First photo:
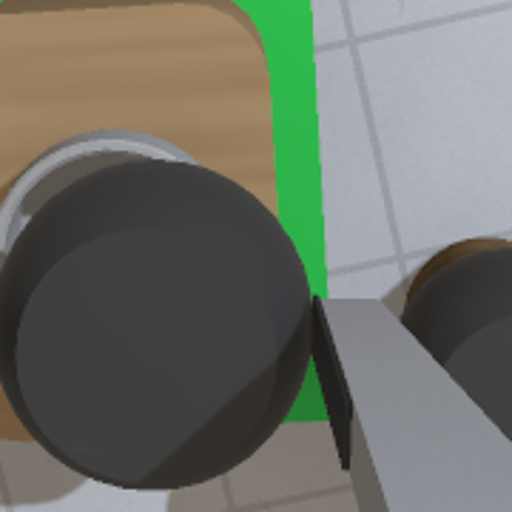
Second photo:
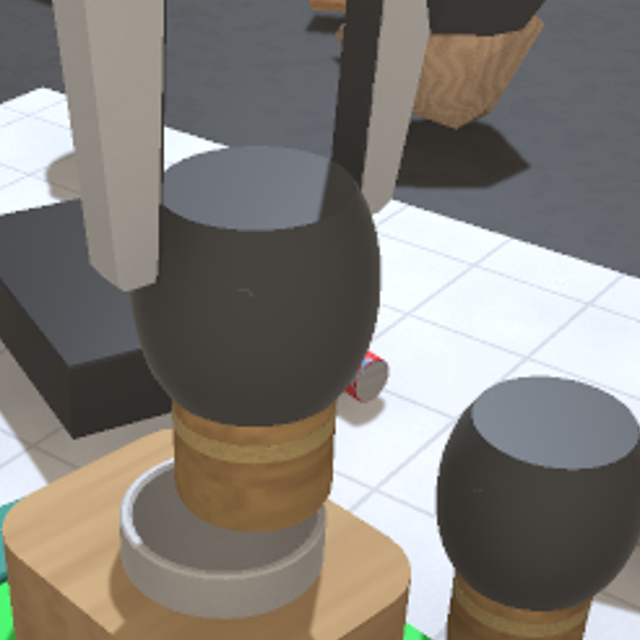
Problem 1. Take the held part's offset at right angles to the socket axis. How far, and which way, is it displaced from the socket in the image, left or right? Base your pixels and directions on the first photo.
6.7 mm right

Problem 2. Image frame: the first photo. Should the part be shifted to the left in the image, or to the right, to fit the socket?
It should be shifted to the left.

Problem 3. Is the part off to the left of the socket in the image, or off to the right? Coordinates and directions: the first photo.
It's off to the right.

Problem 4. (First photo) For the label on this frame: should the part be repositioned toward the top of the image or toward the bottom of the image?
Bottom

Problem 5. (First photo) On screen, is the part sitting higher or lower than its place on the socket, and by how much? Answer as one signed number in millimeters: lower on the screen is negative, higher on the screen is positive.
+1.2 mm

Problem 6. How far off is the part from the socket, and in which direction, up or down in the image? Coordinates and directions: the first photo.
1.2 mm up
